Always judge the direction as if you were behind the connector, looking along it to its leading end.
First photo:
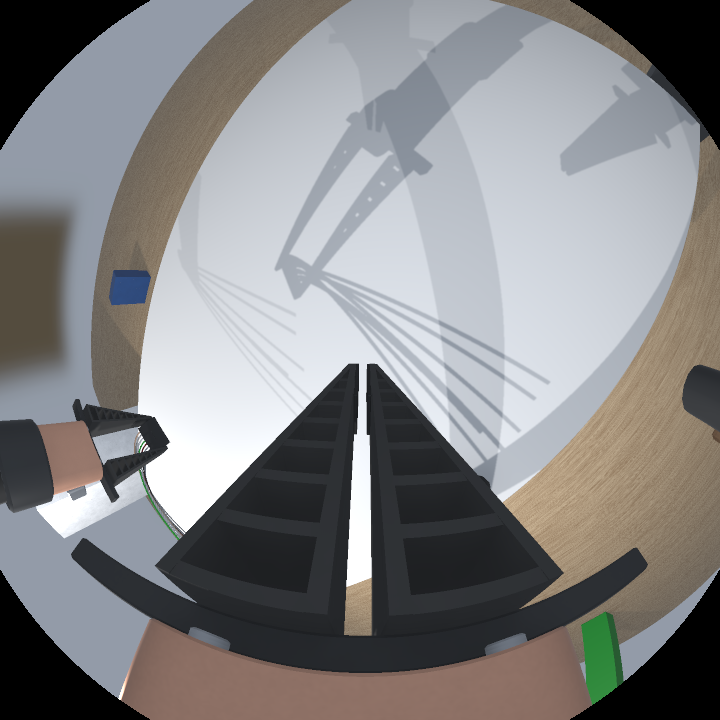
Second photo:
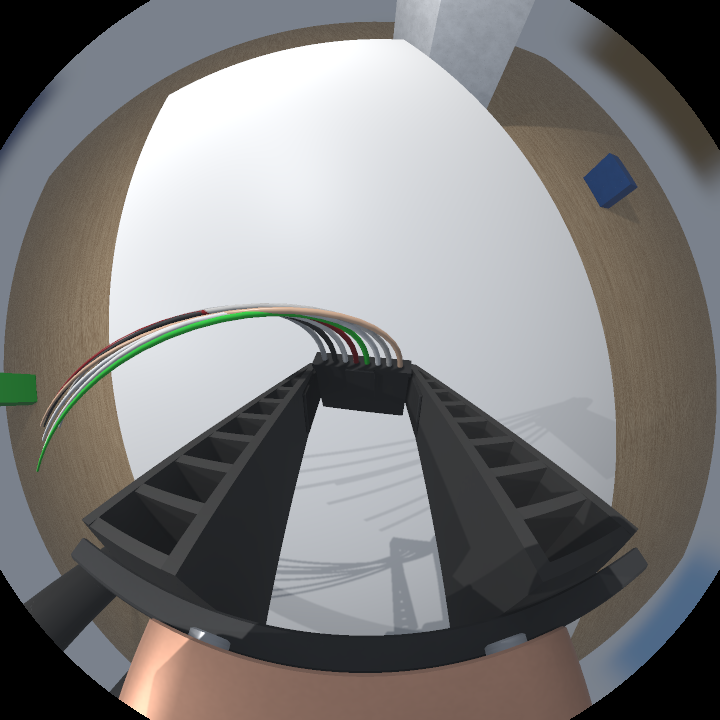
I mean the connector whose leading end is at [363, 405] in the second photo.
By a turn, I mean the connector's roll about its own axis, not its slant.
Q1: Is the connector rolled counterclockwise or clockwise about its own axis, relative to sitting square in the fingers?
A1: Clockwise
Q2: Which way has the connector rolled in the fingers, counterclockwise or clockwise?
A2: Clockwise
